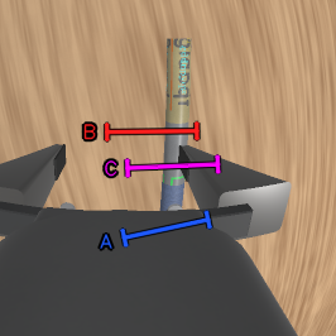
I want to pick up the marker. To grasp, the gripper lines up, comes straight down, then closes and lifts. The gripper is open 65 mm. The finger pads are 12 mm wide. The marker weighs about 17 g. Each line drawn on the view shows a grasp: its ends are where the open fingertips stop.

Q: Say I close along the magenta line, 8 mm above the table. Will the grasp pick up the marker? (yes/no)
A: yes
